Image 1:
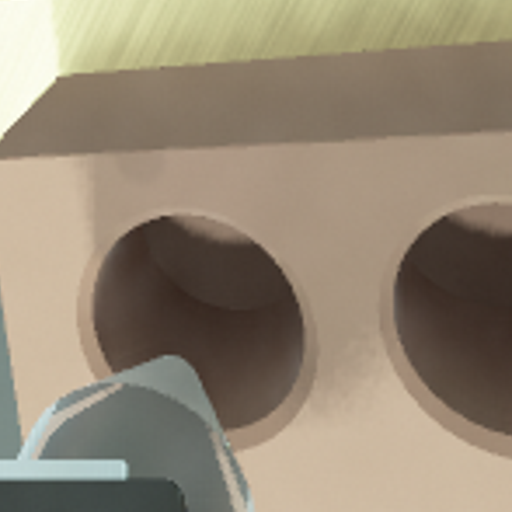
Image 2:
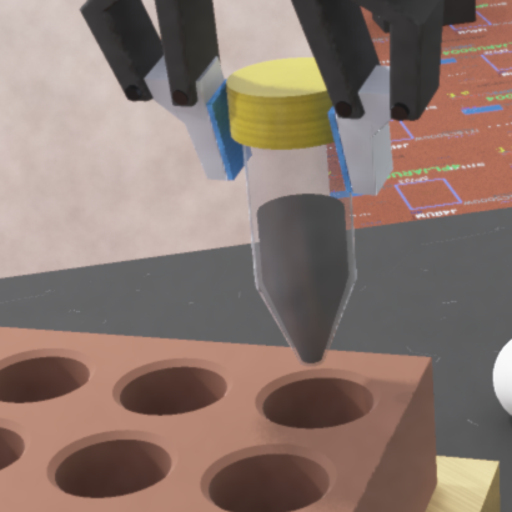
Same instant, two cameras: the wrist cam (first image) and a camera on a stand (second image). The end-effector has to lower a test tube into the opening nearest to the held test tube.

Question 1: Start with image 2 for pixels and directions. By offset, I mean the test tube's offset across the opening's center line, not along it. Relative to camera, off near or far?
Far
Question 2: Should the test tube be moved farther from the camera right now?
No
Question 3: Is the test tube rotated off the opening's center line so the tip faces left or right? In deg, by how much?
0°
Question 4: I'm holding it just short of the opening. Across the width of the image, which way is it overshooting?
To the left.
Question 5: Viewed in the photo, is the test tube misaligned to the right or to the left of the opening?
Left
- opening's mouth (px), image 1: (193, 329)
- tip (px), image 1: (173, 381)
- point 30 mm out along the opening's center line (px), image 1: (153, 459)
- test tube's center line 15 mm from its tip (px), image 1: (152, 449)
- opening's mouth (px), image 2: (317, 397)
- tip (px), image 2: (311, 361)
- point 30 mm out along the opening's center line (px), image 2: (309, 304)
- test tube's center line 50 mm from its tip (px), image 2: (299, 199)
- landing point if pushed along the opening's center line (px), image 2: (314, 395)
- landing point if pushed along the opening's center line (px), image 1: (187, 337)
